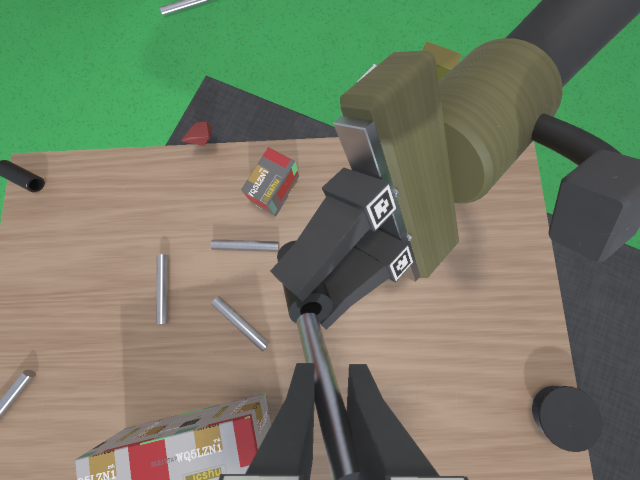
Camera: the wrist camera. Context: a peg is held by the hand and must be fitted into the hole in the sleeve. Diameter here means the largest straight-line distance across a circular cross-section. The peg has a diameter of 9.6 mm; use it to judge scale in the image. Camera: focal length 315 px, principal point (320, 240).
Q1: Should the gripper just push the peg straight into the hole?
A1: Not yet. Shift the peg 3 mm to the right and 3 mm away from the viewer. Then slide it straight in.
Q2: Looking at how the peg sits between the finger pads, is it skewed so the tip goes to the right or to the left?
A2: left
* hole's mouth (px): (311, 309)
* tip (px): (307, 320)
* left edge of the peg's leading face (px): (296, 323)
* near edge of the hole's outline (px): (309, 302)
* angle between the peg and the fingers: 27°
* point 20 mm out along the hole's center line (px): (321, 345)
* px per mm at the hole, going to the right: 2.2
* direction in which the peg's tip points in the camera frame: [-0.23, -0.56, 0.80]
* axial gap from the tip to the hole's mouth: 8 mm
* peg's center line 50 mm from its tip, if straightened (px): (339, 442)
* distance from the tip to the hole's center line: 4 mm
